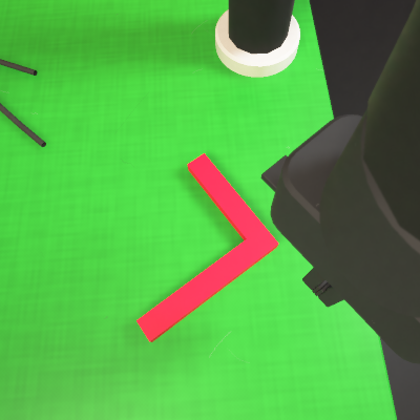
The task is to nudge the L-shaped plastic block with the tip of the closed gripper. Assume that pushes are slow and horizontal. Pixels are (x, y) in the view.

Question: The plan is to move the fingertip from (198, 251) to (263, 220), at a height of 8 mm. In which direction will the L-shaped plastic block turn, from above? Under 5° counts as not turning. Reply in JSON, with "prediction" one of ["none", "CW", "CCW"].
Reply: {"prediction": "none"}
